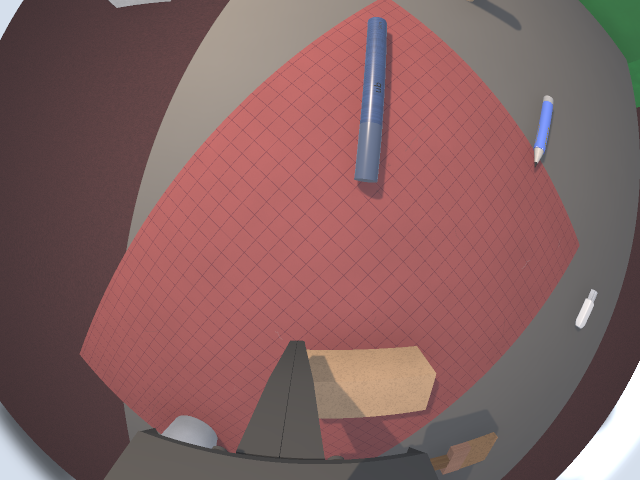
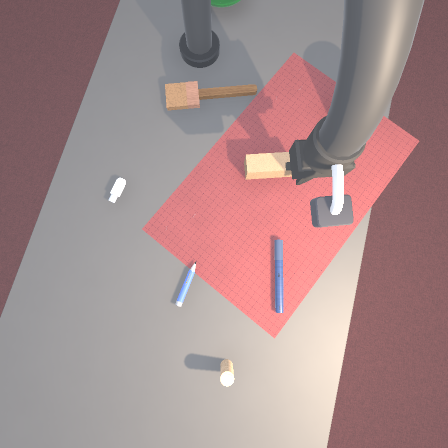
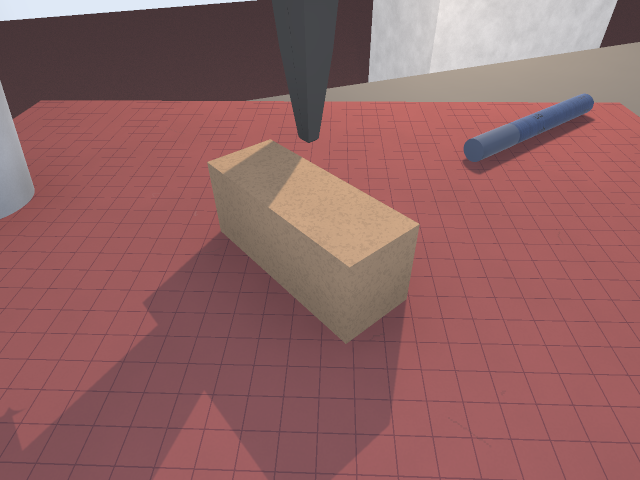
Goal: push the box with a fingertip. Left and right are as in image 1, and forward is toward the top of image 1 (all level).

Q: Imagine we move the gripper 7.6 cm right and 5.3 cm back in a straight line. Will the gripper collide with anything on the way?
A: Yes
